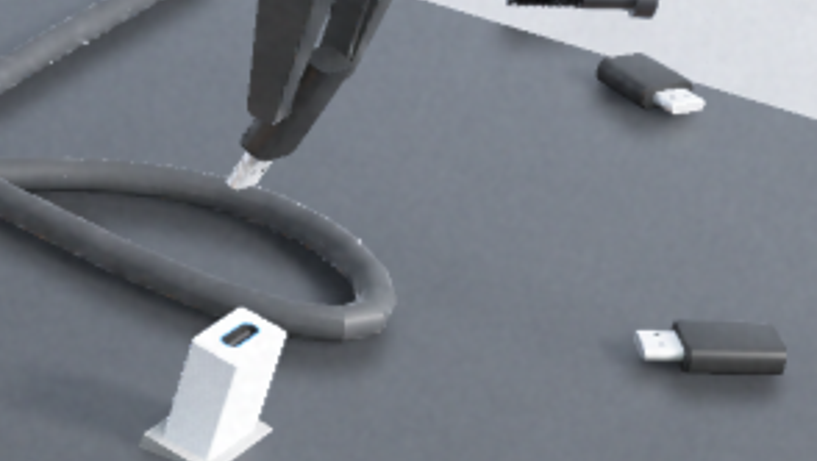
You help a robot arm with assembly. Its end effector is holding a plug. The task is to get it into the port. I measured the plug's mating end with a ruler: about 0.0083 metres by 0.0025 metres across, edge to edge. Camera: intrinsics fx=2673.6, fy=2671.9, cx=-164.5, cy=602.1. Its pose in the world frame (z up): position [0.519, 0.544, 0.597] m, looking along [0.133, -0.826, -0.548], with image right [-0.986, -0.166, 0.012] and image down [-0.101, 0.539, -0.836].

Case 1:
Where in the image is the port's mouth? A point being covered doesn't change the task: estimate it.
(240, 335)
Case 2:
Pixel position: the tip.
(240, 183)
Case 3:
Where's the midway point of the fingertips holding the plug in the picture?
(299, 96)
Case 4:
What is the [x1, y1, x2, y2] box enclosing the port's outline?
[221, 323, 258, 347]
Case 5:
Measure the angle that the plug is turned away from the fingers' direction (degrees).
18
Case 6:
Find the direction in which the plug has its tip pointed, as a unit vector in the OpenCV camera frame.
[-0.46, 0.69, 0.56]
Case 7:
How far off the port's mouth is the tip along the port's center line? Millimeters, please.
28 mm
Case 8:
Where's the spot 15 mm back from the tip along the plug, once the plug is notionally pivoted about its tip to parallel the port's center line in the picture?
(266, 99)
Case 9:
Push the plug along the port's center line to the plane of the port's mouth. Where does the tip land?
(194, 331)
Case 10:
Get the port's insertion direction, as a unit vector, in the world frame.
[0.17, -0.10, -0.98]
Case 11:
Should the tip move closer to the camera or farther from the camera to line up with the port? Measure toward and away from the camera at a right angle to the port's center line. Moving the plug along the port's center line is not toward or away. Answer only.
farther
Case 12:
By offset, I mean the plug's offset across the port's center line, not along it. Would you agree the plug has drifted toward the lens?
Yes
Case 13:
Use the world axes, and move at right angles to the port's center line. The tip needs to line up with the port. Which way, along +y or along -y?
-y
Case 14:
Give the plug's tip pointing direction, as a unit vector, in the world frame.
[0.46, -0.01, -0.89]
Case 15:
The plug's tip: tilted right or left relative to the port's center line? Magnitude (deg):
17° left
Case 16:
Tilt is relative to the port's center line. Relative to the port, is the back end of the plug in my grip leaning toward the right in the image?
Yes
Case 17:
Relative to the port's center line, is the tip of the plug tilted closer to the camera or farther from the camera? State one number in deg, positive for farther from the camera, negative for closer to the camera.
-7
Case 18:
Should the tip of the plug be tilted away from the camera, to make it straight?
Yes
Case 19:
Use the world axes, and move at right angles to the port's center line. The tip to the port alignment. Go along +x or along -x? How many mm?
7 mm -x
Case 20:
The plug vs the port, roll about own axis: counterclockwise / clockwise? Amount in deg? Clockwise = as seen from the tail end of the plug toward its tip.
0°
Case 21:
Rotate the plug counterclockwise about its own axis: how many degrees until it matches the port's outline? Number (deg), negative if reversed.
0
